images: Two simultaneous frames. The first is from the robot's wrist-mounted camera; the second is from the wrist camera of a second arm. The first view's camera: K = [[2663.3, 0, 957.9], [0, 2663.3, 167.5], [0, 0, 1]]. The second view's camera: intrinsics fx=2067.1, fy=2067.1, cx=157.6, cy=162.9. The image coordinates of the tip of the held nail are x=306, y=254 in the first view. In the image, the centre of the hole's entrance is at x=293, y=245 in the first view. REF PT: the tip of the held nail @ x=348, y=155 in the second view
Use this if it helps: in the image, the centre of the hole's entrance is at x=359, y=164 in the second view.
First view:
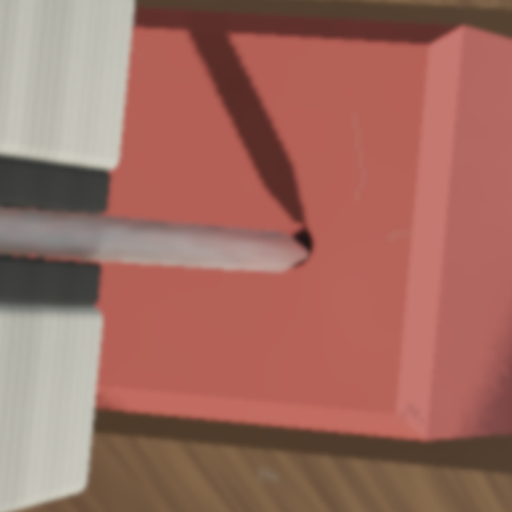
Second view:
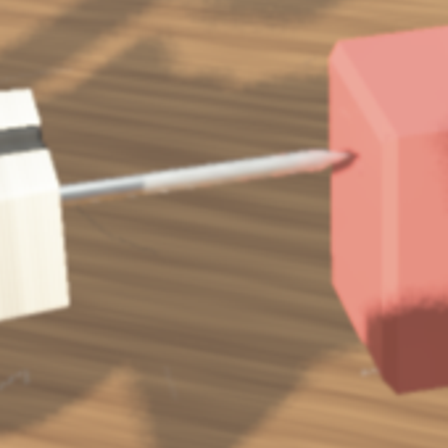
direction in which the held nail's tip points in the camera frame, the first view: [0.23, 0.07, 0.97]
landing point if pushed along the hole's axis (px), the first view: x=317, y=254
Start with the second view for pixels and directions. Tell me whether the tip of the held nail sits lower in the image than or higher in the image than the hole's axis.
higher
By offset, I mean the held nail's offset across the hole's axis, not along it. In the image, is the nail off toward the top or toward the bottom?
Top
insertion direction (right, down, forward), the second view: [0.98, -0.14, 0.14]
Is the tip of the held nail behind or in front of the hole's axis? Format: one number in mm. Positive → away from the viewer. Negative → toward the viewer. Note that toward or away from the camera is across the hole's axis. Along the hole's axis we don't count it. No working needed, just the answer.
-1.2
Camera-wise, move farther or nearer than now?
Farther
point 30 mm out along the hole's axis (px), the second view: x=95, y=202
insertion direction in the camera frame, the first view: [0.23, 0.07, 0.97]
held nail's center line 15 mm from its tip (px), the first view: x=170, y=243
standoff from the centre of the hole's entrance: 1.3 mm
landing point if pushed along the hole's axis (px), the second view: x=360, y=153
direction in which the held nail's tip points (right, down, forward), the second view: [0.98, -0.14, 0.14]
